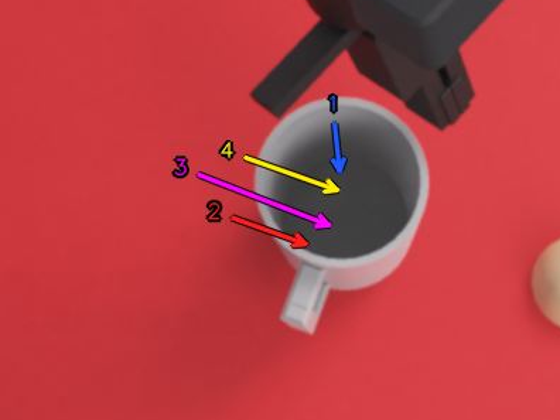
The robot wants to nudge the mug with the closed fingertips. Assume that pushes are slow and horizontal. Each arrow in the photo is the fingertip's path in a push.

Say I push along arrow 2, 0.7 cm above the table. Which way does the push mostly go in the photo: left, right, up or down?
right

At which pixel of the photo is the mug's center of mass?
(339, 217)

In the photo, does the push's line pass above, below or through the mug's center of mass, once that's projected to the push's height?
Below it

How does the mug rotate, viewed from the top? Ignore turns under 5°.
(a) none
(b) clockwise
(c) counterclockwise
c
